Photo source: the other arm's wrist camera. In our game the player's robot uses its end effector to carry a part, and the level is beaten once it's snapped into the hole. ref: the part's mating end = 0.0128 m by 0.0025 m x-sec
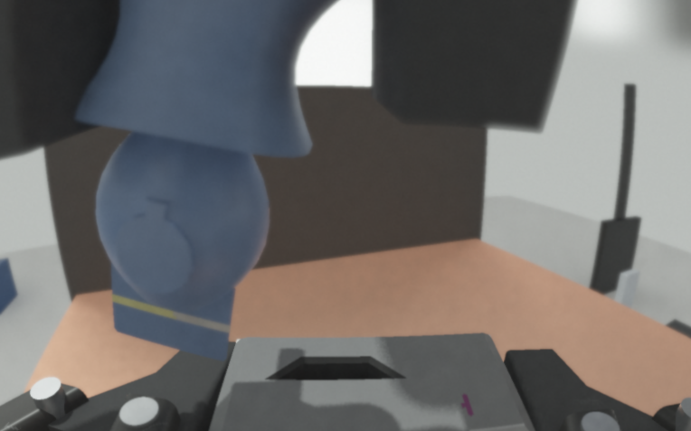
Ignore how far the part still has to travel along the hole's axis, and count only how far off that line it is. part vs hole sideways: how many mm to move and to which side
18.0 mm, right
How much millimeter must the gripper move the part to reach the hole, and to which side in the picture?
18.0 mm to the right
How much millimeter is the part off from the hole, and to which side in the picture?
18.0 mm to the left
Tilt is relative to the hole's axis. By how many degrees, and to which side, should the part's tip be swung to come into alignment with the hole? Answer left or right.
15.3 degrees, right
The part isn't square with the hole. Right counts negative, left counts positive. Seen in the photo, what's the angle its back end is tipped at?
-15.3°
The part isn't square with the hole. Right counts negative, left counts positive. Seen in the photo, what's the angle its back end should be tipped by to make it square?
15.3°
